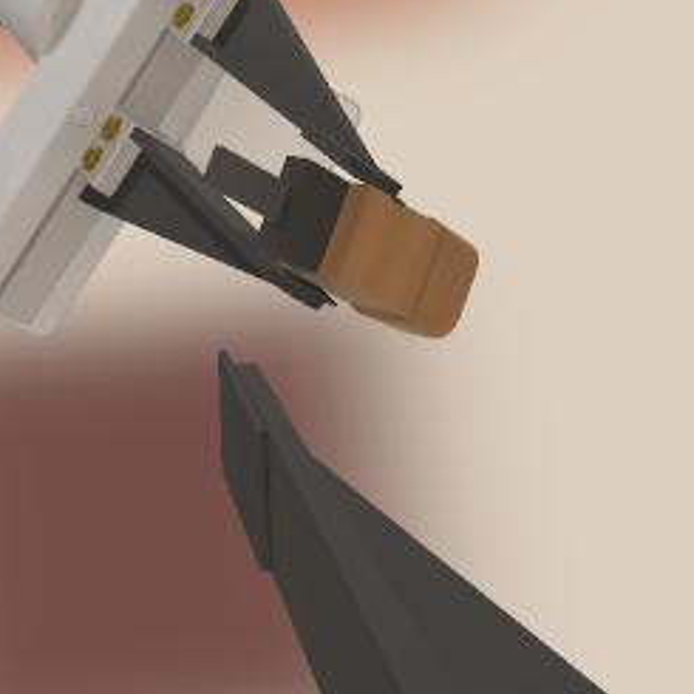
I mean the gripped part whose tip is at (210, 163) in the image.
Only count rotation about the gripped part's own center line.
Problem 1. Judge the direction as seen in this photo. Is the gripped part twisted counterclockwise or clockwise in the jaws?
counterclockwise

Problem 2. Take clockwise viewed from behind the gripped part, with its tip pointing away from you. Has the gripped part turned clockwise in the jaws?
yes

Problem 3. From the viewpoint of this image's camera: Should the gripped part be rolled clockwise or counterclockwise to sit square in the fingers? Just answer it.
clockwise

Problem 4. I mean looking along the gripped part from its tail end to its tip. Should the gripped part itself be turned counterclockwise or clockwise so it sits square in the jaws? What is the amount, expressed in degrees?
counterclockwise, 19.8°
